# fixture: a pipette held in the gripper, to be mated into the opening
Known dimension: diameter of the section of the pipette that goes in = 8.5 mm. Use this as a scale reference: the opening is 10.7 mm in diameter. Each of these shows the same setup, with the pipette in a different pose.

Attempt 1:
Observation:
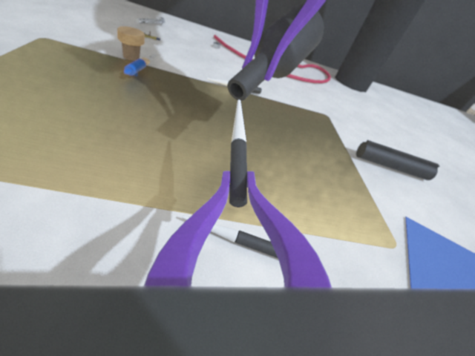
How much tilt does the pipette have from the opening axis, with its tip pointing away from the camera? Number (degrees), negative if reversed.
+23
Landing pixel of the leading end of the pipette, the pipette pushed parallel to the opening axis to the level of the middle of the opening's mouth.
(243, 96)
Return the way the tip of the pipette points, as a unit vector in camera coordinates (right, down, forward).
[0.01, -0.81, 0.58]

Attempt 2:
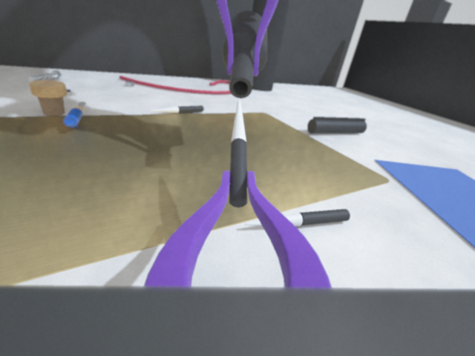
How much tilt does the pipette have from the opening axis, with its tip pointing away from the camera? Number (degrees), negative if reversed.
-5
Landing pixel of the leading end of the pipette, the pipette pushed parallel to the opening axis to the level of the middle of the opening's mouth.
(240, 91)
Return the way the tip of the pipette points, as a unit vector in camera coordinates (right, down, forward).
[0.01, -0.81, 0.58]
